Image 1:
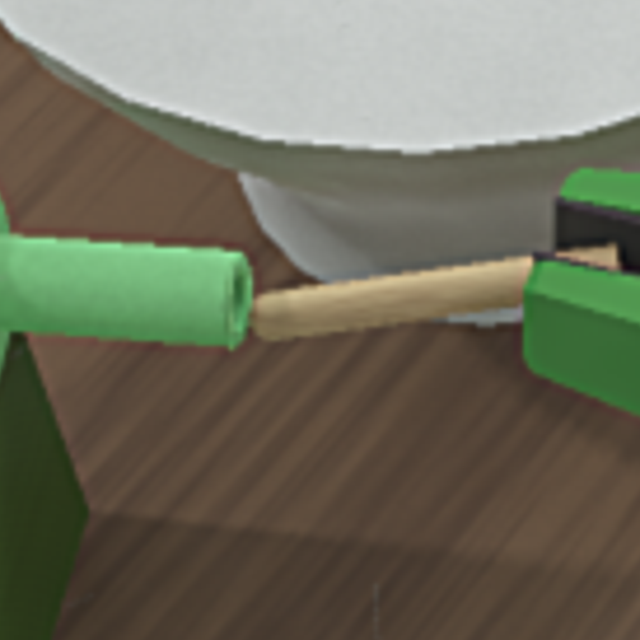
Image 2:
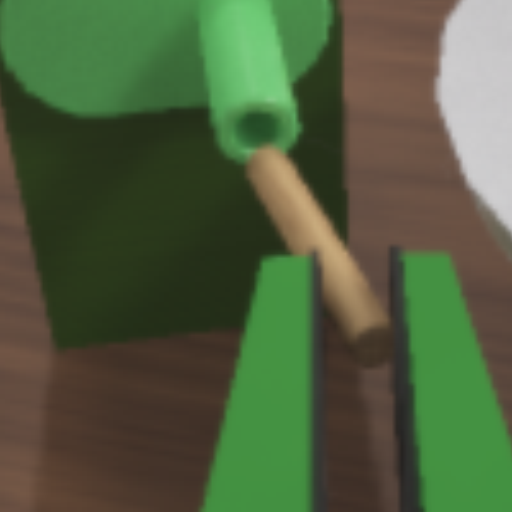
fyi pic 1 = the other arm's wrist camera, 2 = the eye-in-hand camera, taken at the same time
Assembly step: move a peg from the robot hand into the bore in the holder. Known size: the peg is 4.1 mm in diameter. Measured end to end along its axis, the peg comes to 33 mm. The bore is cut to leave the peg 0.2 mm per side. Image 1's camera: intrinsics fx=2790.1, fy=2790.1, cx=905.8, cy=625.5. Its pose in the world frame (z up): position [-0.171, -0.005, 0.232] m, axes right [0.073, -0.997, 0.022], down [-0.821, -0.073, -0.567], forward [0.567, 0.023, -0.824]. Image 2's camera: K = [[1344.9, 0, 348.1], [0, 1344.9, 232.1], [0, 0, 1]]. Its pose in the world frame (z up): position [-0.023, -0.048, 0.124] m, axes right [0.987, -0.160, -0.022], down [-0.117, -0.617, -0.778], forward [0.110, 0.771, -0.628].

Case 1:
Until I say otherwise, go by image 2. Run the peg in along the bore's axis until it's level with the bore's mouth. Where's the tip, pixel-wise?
(262,156)

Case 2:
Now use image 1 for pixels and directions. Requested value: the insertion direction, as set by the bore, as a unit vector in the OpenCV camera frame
[-1.00, -0.07, 0.02]

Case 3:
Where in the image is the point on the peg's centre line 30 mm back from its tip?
(591,272)

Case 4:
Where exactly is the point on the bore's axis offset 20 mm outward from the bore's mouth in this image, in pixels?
(472,316)

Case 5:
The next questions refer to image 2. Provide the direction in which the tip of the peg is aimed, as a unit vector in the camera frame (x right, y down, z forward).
[-0.32, -0.50, 0.81]

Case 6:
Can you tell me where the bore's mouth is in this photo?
(257,133)

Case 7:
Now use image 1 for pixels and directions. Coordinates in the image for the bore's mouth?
(240,300)

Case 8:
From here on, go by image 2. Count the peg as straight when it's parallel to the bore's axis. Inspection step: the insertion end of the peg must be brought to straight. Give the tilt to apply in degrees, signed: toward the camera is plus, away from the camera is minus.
6°

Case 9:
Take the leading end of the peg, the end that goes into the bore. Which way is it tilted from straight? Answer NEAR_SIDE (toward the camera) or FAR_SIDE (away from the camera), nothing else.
FAR_SIDE

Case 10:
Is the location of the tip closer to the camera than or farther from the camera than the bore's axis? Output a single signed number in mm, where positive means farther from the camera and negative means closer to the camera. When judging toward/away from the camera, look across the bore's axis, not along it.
2.8

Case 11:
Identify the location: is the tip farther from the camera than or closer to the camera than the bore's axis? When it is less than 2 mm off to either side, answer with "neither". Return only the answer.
farther

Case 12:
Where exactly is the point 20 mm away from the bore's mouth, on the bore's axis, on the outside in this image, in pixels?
(282,265)

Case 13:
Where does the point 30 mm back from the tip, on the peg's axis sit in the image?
(364,328)

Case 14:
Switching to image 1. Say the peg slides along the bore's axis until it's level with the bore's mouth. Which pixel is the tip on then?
(247,319)

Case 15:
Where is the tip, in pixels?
(249,319)

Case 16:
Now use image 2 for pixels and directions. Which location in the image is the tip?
(262,158)

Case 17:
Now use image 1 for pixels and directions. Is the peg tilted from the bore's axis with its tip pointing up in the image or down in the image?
down

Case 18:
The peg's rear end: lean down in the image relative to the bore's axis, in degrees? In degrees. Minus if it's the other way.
-12

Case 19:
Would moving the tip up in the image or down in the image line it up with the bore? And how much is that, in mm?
up, 1.6 mm

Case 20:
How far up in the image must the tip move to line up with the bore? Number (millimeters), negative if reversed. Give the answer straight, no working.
1.6
